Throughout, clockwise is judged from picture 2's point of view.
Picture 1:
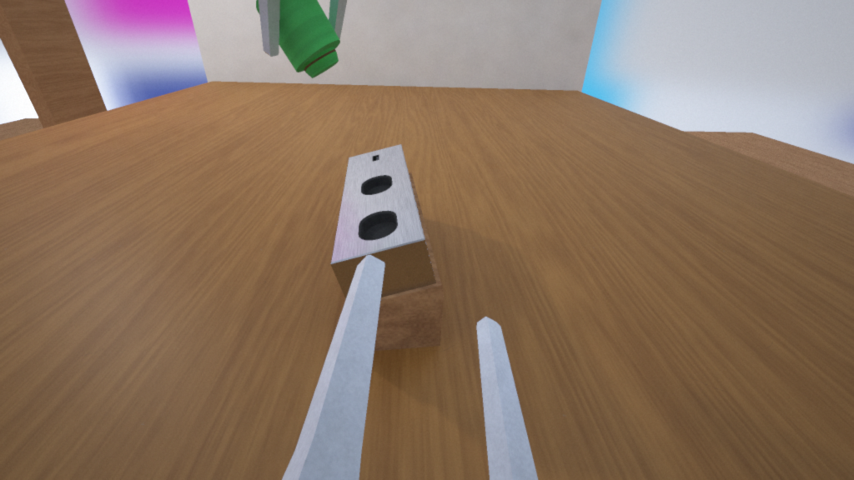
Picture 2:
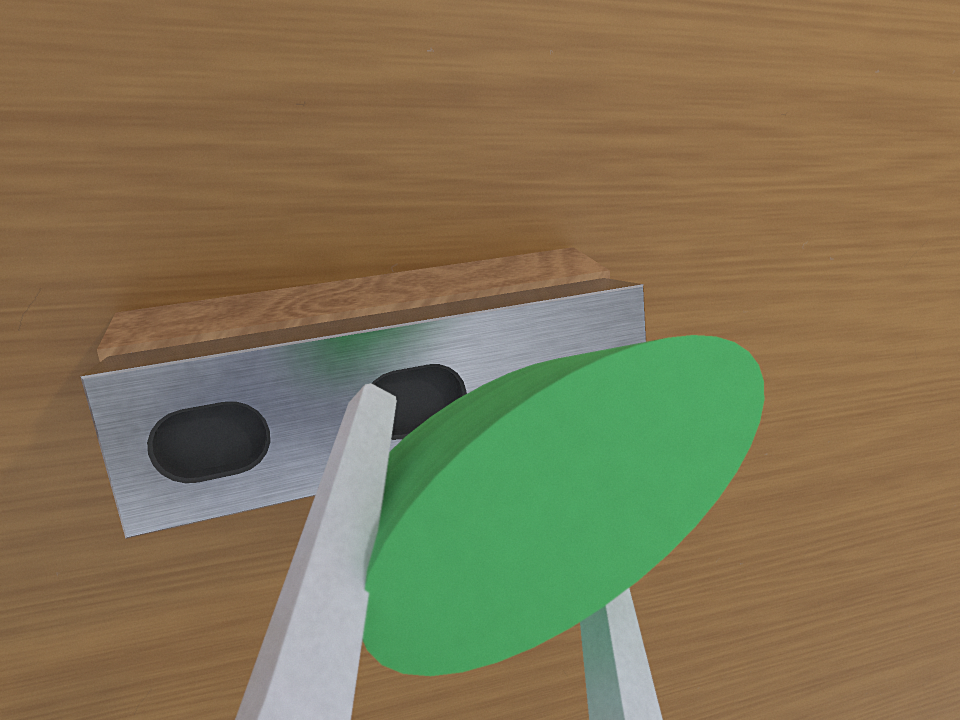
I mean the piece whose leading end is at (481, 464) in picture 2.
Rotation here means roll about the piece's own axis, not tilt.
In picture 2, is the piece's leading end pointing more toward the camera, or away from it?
Away
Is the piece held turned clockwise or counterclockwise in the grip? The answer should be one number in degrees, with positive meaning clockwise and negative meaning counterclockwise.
33.0
